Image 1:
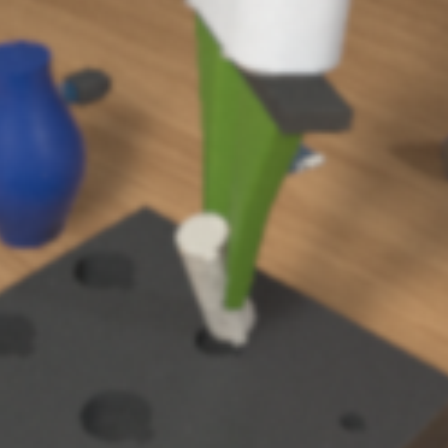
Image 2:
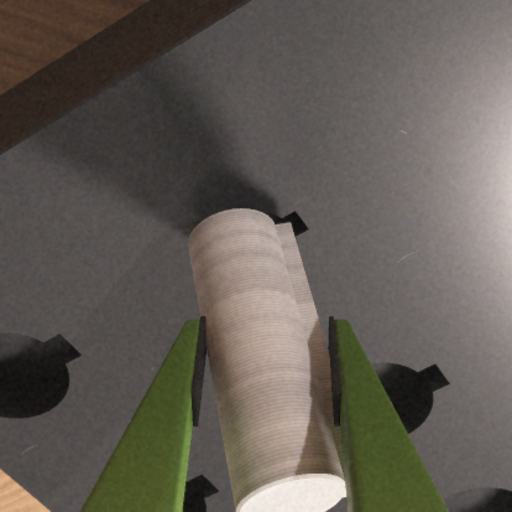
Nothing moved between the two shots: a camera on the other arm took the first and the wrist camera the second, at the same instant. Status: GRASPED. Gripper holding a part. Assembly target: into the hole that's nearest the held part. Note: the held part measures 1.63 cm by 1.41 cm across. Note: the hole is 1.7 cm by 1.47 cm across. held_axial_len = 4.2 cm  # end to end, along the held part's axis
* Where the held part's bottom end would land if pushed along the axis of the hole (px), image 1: (231, 330)
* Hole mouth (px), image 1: (218, 339)
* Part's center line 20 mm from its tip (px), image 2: (256, 346)
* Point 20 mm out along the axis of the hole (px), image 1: (219, 288)
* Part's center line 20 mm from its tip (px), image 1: (218, 281)
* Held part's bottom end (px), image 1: (231, 320)
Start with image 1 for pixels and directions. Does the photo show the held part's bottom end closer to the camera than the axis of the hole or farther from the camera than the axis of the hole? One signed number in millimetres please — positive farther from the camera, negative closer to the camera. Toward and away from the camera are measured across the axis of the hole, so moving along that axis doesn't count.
+4.5
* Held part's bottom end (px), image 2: (232, 236)
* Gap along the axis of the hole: 3.9 mm
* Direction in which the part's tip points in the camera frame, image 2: [-0.21, -0.70, 0.68]
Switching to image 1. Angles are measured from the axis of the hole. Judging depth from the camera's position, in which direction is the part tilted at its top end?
Toward the camera's position
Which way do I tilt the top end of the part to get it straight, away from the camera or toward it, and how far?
Away from the camera, 14 degrees
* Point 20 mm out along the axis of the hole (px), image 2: (254, 330)
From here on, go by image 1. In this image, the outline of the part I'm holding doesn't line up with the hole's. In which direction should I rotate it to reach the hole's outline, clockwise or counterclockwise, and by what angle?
Counterclockwise, 32°.
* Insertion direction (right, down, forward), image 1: [-0.10, 0.74, 0.67]
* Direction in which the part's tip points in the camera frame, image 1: [0.10, 0.54, 0.84]
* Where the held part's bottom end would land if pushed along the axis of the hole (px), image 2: (232, 222)
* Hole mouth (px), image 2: (252, 247)
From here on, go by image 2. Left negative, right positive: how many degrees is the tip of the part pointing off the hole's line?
-10°
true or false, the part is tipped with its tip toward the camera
true
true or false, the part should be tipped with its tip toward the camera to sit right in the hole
false
